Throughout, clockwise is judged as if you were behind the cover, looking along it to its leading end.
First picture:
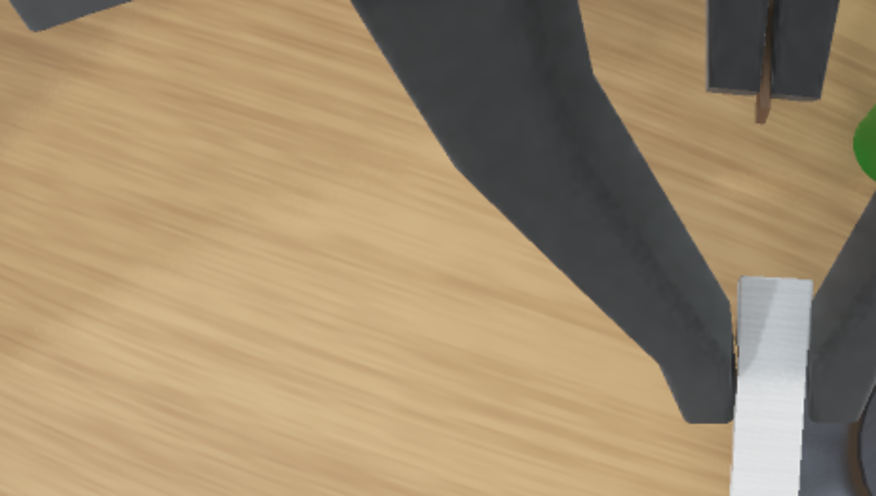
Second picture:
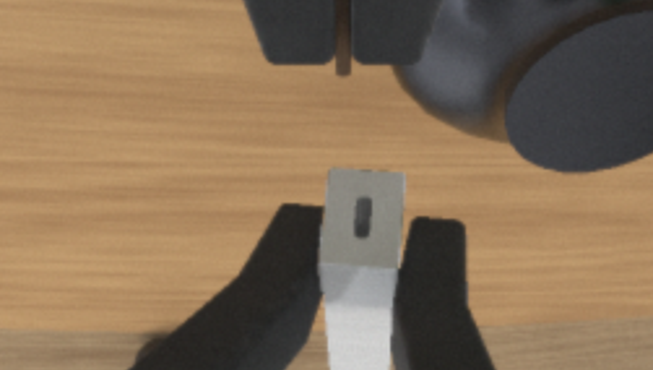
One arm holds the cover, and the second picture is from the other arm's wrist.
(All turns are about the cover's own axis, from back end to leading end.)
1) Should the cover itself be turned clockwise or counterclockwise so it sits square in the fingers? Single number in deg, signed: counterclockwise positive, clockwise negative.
3
